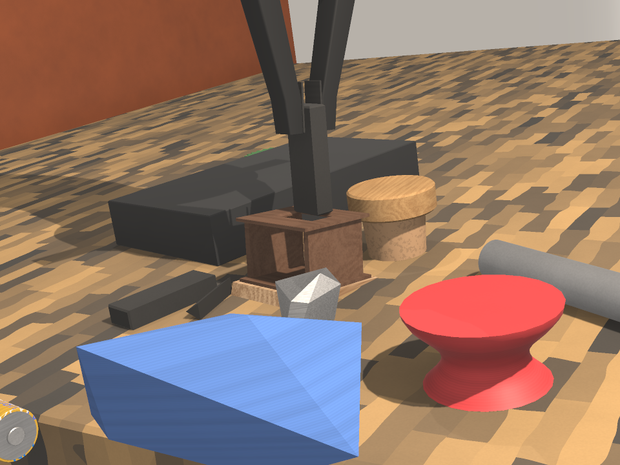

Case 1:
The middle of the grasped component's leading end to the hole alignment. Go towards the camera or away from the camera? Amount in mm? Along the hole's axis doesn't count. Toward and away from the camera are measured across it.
Hard to tell from this view: probably between 11 mm towards and 0 mm. A closer look or another angle would help.
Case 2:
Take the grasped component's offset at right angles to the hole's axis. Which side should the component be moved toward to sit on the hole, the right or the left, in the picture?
left
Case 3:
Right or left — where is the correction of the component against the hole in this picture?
Left
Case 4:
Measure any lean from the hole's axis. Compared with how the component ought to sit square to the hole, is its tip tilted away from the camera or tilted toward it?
Away from the camera
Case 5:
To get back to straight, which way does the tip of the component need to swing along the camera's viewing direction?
Toward the camera
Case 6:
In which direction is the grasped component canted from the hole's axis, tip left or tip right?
right
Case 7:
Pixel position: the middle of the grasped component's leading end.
[313, 212]
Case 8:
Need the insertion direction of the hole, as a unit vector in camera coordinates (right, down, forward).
[0.05, 0.98, 0.20]
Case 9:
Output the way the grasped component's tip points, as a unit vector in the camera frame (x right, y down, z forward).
[0.08, 0.96, 0.25]
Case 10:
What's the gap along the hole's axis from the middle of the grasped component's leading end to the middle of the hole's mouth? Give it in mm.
1 mm
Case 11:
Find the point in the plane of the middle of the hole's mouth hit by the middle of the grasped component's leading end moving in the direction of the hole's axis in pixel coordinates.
[313, 213]
